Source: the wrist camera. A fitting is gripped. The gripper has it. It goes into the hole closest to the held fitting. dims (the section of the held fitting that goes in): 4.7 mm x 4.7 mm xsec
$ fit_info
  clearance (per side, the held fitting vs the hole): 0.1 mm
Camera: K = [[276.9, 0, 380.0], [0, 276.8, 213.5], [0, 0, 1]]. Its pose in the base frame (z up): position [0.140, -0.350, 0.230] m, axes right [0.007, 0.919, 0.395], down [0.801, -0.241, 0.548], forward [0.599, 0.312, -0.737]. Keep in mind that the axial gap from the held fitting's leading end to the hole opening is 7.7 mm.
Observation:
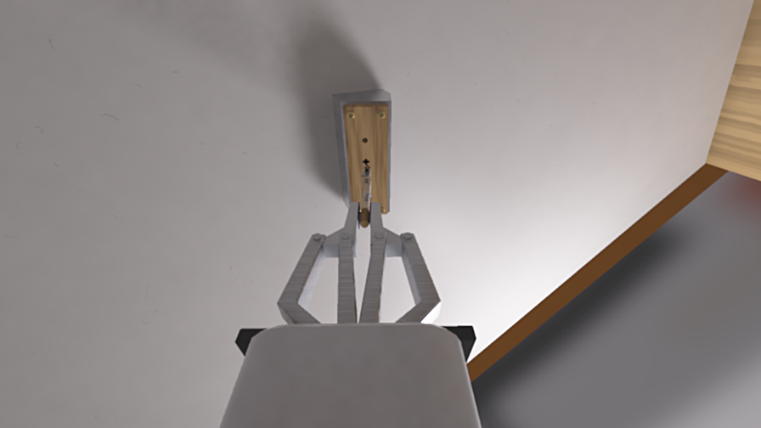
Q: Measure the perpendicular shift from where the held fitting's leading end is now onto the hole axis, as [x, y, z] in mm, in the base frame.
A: [-1.2, -1.3, -0.5]
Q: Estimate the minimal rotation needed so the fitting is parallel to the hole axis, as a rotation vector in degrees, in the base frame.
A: [0, -1, -1]
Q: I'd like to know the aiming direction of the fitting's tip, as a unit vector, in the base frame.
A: [-0.03, 0.38, -0.92]
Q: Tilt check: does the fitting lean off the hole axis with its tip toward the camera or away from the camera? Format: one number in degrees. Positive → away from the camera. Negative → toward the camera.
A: -2
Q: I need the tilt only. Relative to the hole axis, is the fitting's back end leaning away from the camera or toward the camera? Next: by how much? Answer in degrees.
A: away, 2°
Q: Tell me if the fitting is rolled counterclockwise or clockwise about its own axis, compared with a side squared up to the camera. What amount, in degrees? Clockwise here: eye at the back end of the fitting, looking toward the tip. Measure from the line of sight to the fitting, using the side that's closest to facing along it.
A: Unclear from this view: somewhere between 14° clockwise and 30° counterclockwise. A closer look or another angle would help.
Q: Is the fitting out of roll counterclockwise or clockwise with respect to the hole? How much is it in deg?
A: Unclear from this view: somewhere between 18° clockwise and 26° counterclockwise. I'd look again from closer, or from another side.
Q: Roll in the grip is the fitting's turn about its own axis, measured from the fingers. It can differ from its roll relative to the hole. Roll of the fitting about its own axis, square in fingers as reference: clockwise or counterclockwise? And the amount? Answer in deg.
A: Hard to tell from this view: somewhere between 28° clockwise and 16° counterclockwise. A closer look or another angle would help.
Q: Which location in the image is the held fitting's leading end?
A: (367, 167)
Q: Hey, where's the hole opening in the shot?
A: (365, 161)
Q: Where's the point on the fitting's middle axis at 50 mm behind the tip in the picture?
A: (365, 204)
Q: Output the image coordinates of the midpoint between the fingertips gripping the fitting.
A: (365, 208)
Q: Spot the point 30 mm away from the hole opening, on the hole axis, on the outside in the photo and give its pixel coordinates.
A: (364, 180)
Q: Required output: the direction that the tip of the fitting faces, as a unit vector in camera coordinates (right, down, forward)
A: [-0.01, -0.62, 0.78]
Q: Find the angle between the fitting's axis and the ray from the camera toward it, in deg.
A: 29°
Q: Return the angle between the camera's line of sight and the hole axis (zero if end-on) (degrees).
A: 26°
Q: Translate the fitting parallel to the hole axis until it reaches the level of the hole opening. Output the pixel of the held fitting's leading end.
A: (367, 163)
